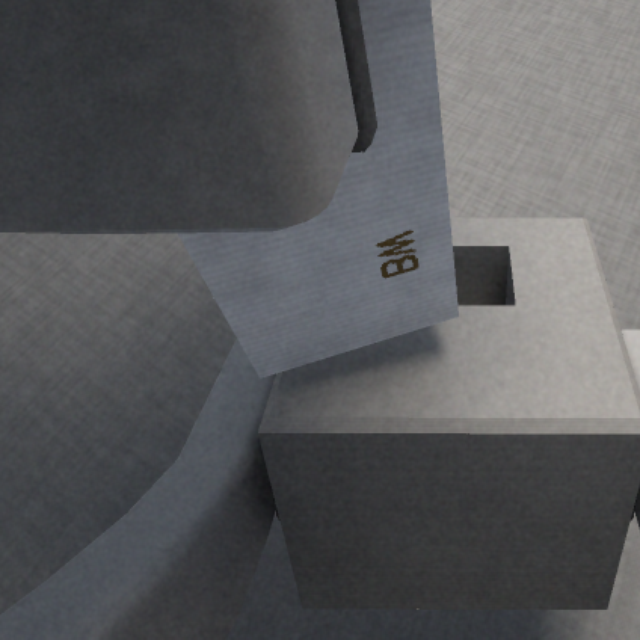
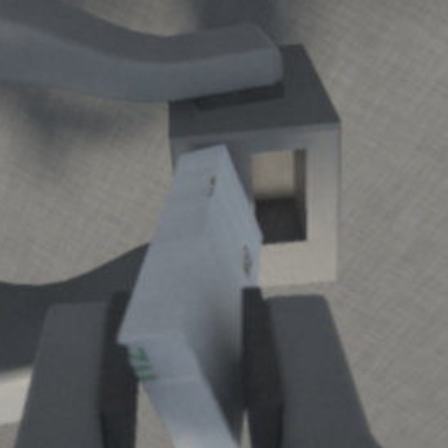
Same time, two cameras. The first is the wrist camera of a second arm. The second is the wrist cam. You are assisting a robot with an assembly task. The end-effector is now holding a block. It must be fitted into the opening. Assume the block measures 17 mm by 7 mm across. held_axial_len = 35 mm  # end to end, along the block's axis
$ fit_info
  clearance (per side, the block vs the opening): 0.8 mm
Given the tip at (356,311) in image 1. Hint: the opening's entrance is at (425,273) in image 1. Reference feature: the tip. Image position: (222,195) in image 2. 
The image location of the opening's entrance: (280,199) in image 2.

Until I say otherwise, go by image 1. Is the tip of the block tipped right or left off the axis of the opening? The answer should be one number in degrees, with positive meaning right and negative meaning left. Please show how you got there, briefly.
Tip at (356,311)
10 mm back along its center line: (336,243)
If it were straight, that would be at (347,223)
The difference has a component of 10.4 px left
At about 12.8 px/mm, that's 10.4 / 12.8 = 0.8 mm
Its back end leans asin(0.8 / 10) = 5° that way, so its tip points right
Answer: 5

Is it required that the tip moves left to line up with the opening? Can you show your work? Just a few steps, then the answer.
Tip at (356,311), opening at (425,273)
Gap along the axis ≈ 4.9 mm
Pushed straight in, it lands at (360,349)
Its miss has a component of 69.4 px left
Scale that way ≈ 10.07 px/mm
Offset = 69.4 / 10.07 = 6.9 mm
Answer: no

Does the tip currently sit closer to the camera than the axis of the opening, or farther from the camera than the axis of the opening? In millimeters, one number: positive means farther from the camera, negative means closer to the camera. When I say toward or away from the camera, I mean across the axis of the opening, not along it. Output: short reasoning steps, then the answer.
Image 1: tip at (356,311), opening at (425,273)
Image 2: tip at (222,195), opening at (280,199)
Let g be the gap along the axis, d the offset away from image 1's camera, and s the offset to the right in image 1
s ≈ -6.9 mm
In image 1 it looks -3.0 mm out along the axis: 0.71 g + 0.7 d + 0.05 s = -3.0
In image 2 it looks -8.4 mm across the axis (right is positive): 1.0 d - 0.04 s = -8.4
Solving: g = 4.8 mm, d = -8.7 mm
Answer: -8.7

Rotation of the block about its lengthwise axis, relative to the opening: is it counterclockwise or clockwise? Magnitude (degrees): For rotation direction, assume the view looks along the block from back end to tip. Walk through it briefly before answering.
Across its tip, its midline runs from (259,340) to (447,284)
Matched to the opening, that would run from (262,314) to (451,308)
So it's rolled about 17° counterclockwise
Answer: 17° counterclockwise

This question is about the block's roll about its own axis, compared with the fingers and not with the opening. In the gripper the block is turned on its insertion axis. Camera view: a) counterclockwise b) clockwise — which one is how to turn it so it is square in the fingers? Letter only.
b

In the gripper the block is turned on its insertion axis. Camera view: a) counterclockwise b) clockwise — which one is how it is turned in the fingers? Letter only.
a

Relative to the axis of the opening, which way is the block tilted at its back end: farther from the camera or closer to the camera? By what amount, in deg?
11° closer

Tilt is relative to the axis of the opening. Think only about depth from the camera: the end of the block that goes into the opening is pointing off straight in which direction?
Away from the camera
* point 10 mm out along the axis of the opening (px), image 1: (423,199)
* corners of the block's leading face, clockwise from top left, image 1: (257,305), (437,254), (459,318), (260,380)
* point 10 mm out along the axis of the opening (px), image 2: (291,241)
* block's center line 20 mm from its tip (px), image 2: (202,289)
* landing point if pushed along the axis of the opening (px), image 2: (219,176)
